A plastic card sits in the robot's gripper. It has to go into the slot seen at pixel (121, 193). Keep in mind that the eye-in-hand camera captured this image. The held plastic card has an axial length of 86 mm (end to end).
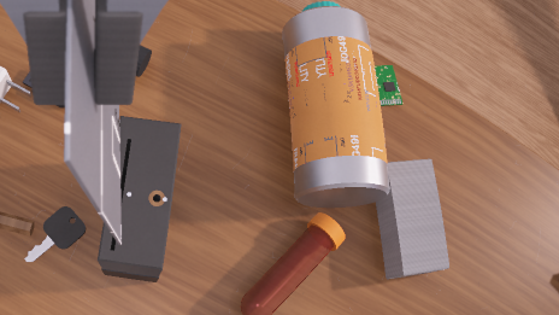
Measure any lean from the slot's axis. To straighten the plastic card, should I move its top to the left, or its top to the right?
Top to the right
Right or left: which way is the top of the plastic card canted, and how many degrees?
Left, 4 degrees
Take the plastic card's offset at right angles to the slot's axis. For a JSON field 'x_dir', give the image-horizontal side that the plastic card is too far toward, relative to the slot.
right
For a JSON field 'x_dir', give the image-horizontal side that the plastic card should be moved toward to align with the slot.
left
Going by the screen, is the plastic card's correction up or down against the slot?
The correction is up on the screen.
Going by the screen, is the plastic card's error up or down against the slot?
The error is down on the screen.
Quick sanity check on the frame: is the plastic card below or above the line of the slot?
Below
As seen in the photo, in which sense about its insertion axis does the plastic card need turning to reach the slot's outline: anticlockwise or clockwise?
clockwise
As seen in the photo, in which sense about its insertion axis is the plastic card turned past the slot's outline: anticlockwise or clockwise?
anticlockwise
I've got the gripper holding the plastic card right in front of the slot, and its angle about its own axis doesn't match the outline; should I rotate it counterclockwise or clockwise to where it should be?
Rotate it 9° clockwise.
